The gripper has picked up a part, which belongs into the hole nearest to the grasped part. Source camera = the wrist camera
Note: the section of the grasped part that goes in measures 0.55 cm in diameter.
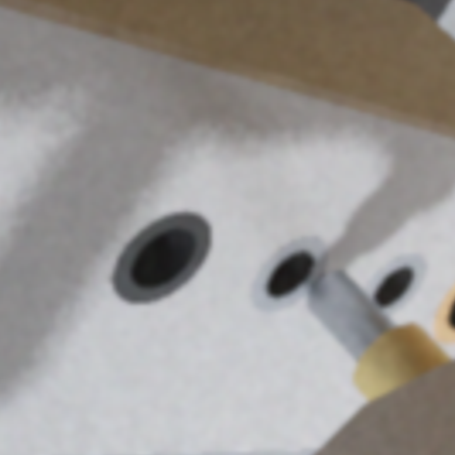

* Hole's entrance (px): (290, 274)
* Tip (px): (323, 286)
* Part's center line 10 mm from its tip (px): (382, 350)
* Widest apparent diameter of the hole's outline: 61 px
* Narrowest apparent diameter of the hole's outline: 33 px
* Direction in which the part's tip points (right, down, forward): [-0.64, -0.64, 0.42]
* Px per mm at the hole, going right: 10.1
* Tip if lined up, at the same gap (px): (297, 281)
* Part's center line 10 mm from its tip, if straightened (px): (384, 347)
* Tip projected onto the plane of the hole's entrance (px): (316, 279)

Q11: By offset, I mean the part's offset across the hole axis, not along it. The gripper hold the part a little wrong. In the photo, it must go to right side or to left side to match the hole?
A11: Left side

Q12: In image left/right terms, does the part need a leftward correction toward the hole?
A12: Yes

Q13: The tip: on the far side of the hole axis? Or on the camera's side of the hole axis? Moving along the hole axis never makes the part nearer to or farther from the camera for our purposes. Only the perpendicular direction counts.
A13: Far side

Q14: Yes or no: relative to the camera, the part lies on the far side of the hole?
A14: Yes
